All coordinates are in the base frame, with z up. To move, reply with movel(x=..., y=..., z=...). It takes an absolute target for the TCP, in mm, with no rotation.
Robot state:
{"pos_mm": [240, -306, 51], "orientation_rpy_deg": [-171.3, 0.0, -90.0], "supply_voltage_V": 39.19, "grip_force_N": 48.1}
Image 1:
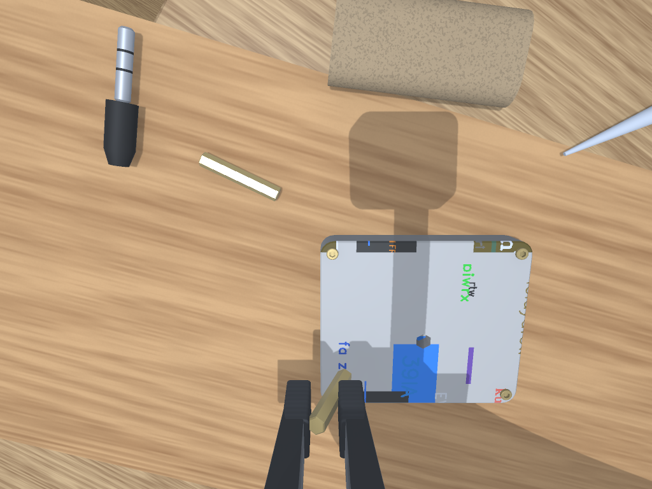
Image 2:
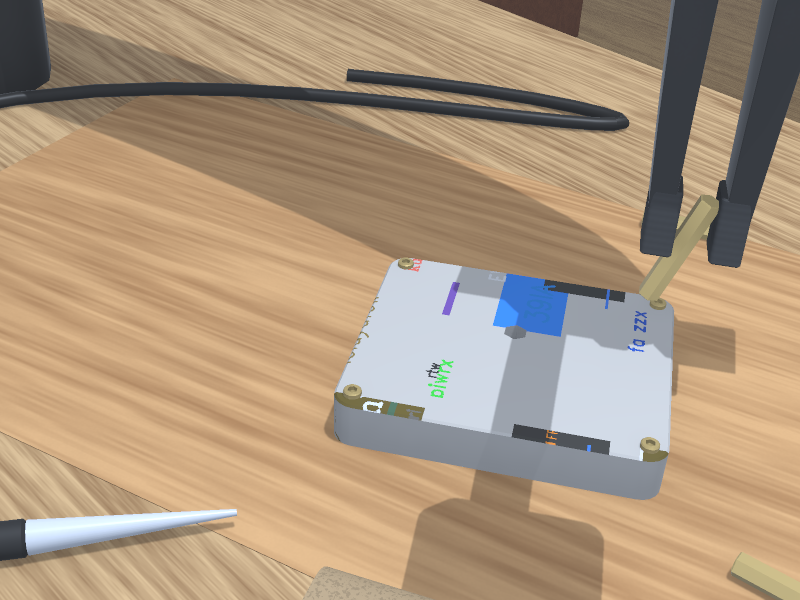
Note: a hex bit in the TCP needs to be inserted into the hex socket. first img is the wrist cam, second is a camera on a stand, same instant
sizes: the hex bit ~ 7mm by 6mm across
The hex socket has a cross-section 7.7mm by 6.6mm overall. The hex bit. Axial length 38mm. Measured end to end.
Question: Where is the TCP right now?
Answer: [240, -306, 51]
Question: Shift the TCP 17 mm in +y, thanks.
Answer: movel(x=240, y=-289, z=51)
